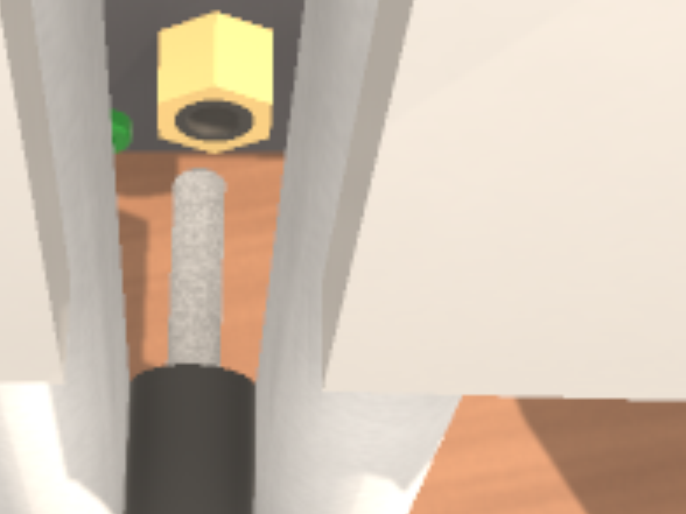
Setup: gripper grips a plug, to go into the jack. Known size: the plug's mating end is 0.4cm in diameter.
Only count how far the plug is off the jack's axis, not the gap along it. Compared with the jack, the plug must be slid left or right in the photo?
Right
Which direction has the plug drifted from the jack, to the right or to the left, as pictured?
It has drifted to the left.
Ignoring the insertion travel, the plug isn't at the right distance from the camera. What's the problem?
It's too close to the camera.
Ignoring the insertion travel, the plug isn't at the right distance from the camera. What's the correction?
Move it farther from the camera.
